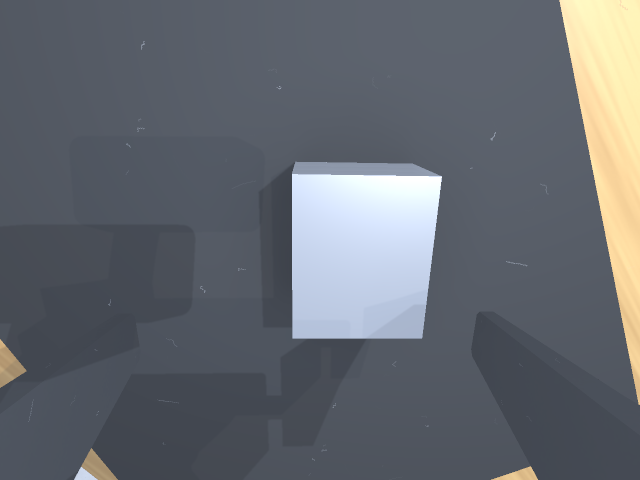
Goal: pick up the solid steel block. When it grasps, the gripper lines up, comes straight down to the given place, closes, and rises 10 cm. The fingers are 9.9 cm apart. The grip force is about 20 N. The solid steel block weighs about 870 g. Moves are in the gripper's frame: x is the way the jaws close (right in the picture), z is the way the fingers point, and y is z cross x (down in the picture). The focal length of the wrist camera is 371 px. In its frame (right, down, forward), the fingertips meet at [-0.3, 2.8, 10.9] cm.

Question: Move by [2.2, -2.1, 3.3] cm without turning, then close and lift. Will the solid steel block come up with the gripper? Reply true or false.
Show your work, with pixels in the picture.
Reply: Open fingertips: [232, 232] and [503, 232]
Their height above the table: 3.0 cm
Way in: clear.
The fingers overlap it by 0.6 cm from their tips.
Width at the pads: 4.9 cm
Once gripped, the pads press on it head-on.
Weight: about 870 g
Center of mass: [356, 246], 0.9 cm horizontally from the middle of where it's gripped
The pads can hold that.
Answer: true
